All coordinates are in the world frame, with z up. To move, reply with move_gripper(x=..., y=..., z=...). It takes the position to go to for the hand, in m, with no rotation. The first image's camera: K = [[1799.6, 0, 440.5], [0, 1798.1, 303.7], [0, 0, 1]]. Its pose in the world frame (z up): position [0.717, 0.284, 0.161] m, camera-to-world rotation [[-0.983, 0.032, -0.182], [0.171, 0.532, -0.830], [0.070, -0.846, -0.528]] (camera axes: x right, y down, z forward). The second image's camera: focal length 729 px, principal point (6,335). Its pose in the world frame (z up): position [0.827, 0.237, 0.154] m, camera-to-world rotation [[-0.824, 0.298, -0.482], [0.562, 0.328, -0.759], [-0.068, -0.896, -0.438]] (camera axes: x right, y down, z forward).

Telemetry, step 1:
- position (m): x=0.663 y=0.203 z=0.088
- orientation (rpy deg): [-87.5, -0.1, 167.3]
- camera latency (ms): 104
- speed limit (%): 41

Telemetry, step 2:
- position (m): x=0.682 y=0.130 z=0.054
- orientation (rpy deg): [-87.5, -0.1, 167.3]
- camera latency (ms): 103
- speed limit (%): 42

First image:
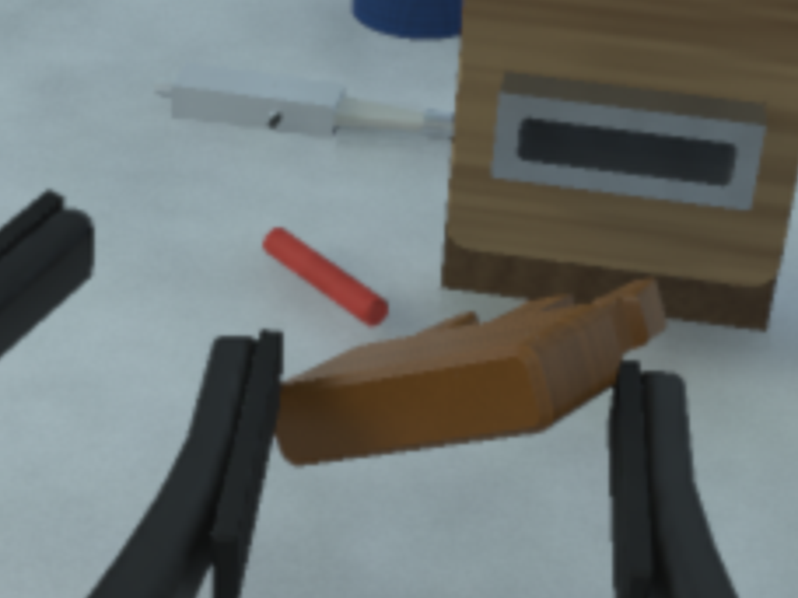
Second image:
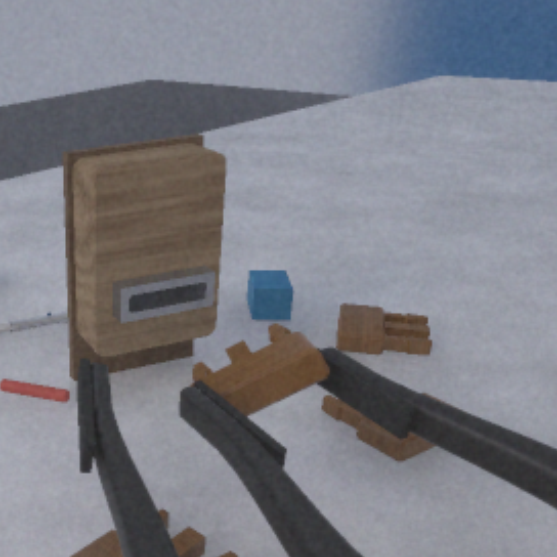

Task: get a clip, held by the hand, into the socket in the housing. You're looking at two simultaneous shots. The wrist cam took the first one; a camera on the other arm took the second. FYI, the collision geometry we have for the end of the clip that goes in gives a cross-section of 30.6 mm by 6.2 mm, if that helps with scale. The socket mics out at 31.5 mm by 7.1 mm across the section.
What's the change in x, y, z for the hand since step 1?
x=0.019 y=-0.073 z=-0.034
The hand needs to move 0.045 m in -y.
move_gripper(x=0.682, y=0.085, z=0.054)
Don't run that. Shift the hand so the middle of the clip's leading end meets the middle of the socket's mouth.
move_gripper(x=0.660, y=0.079, z=0.050)
